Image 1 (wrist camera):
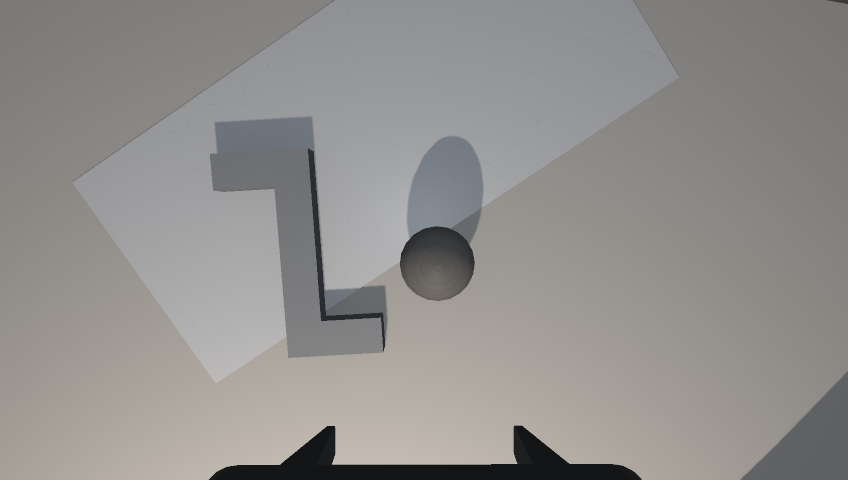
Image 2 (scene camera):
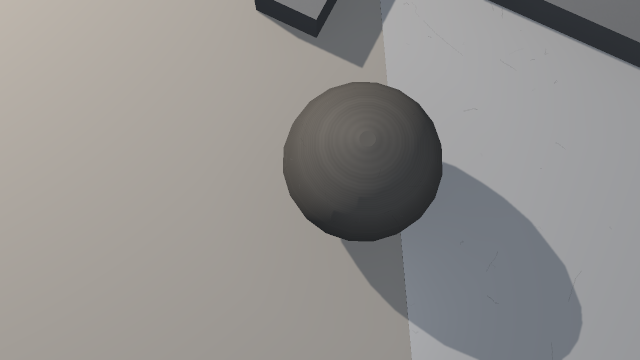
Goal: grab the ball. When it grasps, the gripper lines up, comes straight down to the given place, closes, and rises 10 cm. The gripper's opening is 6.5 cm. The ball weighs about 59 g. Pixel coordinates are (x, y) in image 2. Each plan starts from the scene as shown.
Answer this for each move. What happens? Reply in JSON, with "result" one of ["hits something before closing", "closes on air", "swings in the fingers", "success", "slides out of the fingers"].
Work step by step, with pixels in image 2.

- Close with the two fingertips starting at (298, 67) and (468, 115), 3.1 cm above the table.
Way in: clear.
The fingers overlap it by 1.6 cm from their tips.
They meet a corner or a slope.
That's too steep for friction to hold.
Answer: {"result": "slides out of the fingers"}

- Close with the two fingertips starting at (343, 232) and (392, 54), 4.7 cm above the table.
Way in: clear.
The fingers overlap it by 1.0 cm from their tips.
They meet a corner or a slope.
That's too steep for friction to hold.
Answer: {"result": "slides out of the fingers"}
